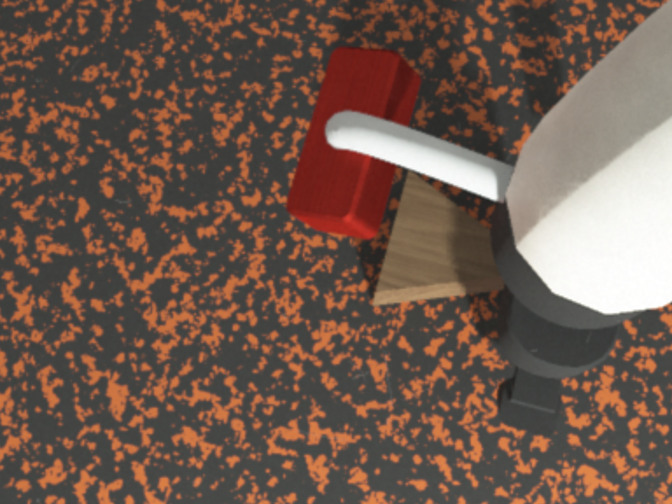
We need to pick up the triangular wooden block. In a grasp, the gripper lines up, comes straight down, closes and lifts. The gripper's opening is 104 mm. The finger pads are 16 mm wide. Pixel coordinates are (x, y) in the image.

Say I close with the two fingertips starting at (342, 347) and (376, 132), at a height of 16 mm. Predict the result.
A finger catches its edge, and pushes it aside.
